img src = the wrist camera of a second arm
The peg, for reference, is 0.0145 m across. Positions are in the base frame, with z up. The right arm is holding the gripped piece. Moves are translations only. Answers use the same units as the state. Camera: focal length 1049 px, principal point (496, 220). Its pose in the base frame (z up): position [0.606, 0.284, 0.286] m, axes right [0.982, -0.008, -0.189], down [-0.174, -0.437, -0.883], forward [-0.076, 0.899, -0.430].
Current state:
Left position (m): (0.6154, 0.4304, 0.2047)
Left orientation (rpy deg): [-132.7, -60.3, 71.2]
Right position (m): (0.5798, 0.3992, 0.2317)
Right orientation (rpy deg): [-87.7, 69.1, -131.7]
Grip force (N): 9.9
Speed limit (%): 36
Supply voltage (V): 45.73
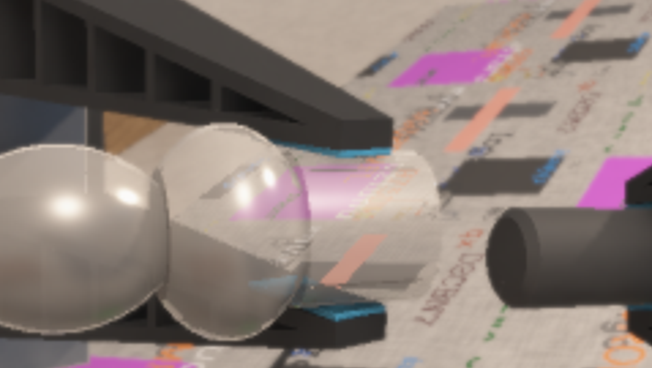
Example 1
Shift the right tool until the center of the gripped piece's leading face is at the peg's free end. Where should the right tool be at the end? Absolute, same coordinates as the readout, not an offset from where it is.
(0.5901, 0.4059, 0.2210)

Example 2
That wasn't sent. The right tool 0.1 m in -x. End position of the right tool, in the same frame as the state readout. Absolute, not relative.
(0.4798, 0.3992, 0.2317)
